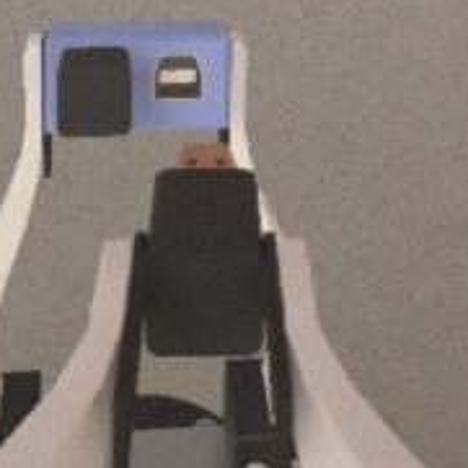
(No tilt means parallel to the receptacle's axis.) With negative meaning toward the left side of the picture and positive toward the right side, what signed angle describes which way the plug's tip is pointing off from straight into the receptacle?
+5°
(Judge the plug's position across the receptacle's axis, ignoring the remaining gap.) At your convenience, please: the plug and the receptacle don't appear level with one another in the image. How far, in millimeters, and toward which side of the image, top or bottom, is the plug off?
Toward the bottom, 1.1 mm
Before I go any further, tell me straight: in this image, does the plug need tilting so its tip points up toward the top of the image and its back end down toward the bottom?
No
